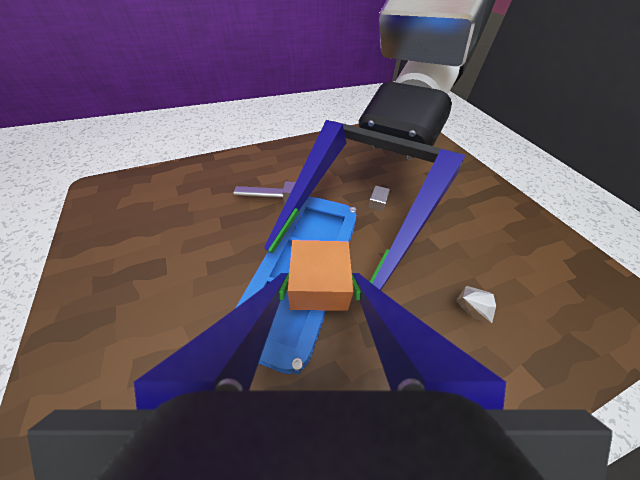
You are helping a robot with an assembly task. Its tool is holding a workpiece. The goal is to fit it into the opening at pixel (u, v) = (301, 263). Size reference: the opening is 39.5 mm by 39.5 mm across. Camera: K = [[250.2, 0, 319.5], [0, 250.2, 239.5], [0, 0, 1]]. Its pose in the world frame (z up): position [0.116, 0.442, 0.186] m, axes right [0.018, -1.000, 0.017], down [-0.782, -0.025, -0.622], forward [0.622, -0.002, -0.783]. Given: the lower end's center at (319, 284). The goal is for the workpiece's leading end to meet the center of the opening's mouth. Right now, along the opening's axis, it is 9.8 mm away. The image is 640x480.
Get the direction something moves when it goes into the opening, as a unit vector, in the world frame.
[0.00, 0.00, -1.00]
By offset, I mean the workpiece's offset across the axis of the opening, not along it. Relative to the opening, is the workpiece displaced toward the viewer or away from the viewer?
Toward the viewer
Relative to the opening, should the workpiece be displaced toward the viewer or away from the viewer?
Away from the viewer
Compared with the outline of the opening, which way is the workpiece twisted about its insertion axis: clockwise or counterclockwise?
It's twisted counterclockwise.
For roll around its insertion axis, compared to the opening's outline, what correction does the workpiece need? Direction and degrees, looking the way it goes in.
Clockwise 19°
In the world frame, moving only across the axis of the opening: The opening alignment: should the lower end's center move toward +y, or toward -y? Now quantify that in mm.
+y, 14.3 mm
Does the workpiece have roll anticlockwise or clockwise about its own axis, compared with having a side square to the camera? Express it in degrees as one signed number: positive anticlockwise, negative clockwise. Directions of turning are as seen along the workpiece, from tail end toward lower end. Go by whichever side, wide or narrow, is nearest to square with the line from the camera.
+4
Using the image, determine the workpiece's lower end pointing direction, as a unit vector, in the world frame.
[-0.02, 0.02, -1.00]
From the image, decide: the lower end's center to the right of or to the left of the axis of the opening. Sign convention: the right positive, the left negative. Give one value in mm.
+12.6
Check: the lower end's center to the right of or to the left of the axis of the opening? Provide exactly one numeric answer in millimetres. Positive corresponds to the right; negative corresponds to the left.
+12.6
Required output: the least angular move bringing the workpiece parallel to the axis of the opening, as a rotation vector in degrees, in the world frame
[-1, -1, 0]
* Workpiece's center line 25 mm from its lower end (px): (320, 265)
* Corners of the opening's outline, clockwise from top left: (288, 239), (332, 251), (317, 291), (269, 276)
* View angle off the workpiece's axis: 30°
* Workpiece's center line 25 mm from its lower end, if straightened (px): (319, 265)
